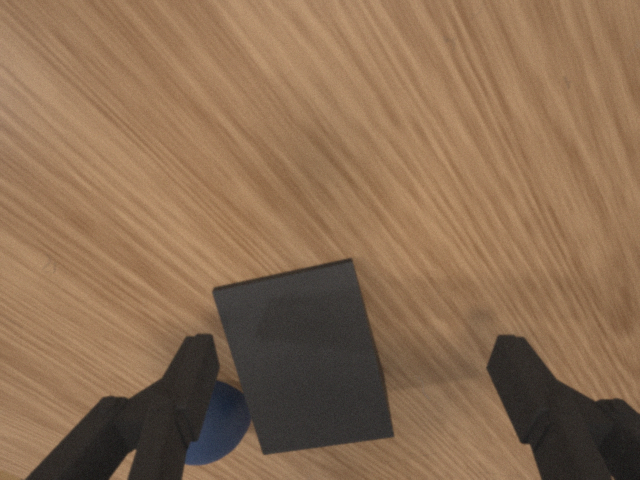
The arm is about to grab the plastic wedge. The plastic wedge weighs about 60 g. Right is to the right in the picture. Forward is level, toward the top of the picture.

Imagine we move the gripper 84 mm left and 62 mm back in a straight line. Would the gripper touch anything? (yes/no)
yes
